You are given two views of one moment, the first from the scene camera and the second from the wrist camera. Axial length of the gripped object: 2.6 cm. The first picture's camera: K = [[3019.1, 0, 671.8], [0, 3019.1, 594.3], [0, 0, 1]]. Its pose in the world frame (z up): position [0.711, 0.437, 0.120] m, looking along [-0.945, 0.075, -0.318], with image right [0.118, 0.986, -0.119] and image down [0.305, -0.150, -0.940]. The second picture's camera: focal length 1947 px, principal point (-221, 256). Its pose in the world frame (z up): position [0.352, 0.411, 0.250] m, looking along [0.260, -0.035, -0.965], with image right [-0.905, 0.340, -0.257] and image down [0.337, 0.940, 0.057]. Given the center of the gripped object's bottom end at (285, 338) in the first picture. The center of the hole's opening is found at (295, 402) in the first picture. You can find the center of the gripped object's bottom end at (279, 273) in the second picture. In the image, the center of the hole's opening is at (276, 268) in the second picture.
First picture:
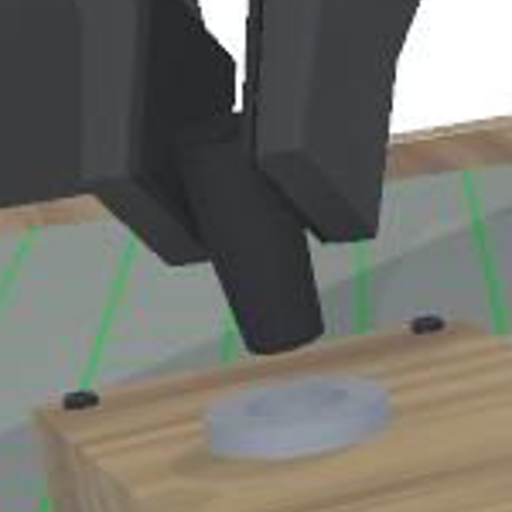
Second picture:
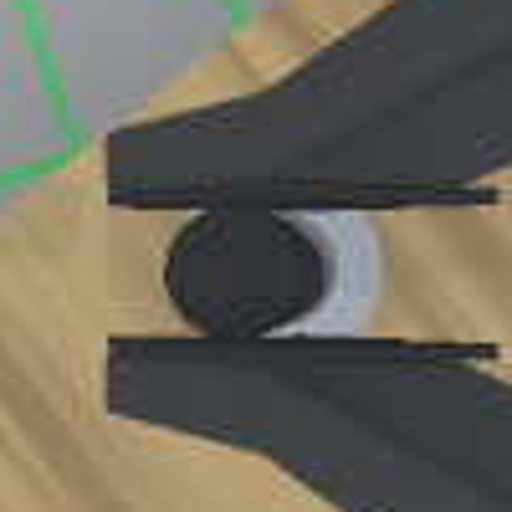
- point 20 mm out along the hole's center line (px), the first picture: (267, 237)
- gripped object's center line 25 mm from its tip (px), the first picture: (226, 139)
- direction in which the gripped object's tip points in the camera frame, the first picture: [0.21, 0.87, 0.44]
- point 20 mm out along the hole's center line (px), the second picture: (274, 281)
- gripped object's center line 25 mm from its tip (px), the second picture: (234, 272)
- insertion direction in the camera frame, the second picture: [0.26, -0.06, 0.96]
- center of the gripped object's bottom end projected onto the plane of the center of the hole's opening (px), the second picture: (280, 268)
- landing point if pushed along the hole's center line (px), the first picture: (296, 401)

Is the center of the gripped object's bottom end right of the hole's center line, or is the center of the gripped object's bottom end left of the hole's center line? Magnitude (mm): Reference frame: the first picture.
right, 0.1 mm

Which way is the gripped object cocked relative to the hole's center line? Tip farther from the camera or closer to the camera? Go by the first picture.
farther

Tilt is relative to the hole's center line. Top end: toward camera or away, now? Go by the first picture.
toward

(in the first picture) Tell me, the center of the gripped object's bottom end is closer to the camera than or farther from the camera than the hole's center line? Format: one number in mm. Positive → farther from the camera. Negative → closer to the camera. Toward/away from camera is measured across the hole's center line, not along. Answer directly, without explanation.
0.4

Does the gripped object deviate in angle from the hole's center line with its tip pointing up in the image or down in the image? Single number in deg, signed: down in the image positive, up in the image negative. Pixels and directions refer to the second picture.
4
